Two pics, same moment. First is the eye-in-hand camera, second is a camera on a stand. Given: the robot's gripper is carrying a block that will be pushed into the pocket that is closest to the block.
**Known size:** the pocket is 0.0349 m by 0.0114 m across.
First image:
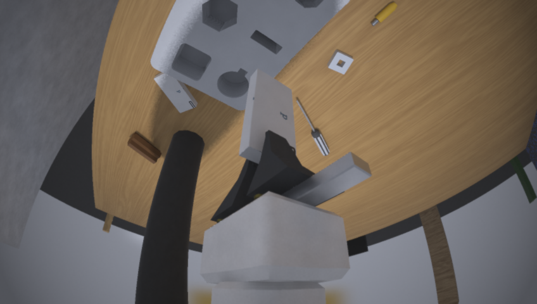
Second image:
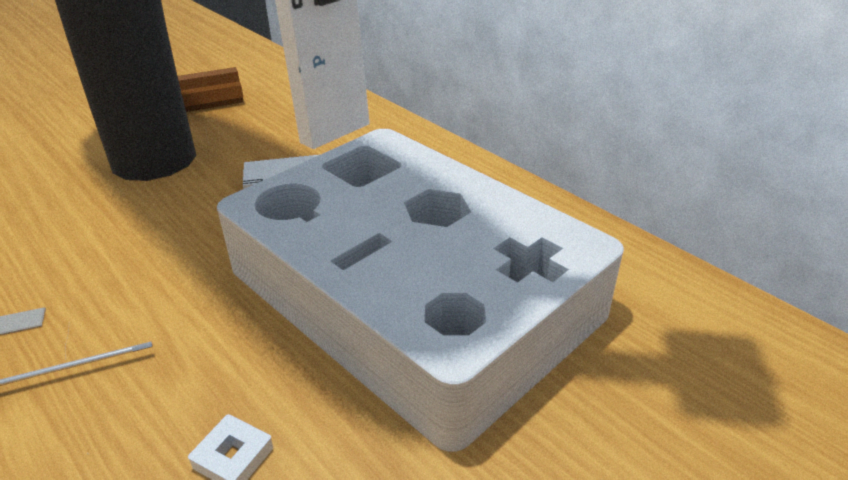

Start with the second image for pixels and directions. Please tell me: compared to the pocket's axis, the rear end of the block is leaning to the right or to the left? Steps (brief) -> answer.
Leading end at (335, 133)
50 mm back along its center line: (320, 24)
If it were straight, that would be at (324, 26)
The difference has a component of 3.5 px to the left
At about 2.41 px/mm, that's 3.5 / 2.41 = 1.5 mm
Its rear end leans asin(1.5 / 50) = 2° that way, so its leading end points to the right
=> left
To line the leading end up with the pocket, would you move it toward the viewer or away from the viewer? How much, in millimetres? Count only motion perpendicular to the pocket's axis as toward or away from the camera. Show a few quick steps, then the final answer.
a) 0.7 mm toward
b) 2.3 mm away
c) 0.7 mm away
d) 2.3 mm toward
The second image: leading end at (335, 133), pocket at (361, 250)
The first image: leading end at (271, 83), pocket at (266, 42)
Let g be the gap along the axis, d the offset away from the second image's camera, and s the offset to the right in the second image
s ≈ -7.4 mm
In the second image it looks 55.5 mm out along the axis: 0.79 g + 0.62 d + 0.01 s = 55.5
In the first image it looks 4.5 mm across the axis (right is positive): -0.95 d - 0.31 s = 4.5
Solving: g = 72.2 mm, d = -2.3 mm
=> b
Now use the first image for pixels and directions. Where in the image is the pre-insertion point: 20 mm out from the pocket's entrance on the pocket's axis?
(266, 49)
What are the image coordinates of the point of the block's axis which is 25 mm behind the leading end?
(270, 103)
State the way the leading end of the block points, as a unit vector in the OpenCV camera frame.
[0.03, -0.80, 0.60]
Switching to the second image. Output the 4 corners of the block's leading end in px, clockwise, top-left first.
(299, 142), (356, 118), (370, 124), (313, 149)
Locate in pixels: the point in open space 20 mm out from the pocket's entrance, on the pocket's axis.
(359, 220)
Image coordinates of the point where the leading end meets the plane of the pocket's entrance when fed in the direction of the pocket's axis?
(348, 254)
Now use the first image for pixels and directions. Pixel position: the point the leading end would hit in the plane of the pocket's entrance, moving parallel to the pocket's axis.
(270, 47)
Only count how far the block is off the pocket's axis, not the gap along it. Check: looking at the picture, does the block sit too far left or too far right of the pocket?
Too far right
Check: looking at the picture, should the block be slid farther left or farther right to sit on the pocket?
Farther left
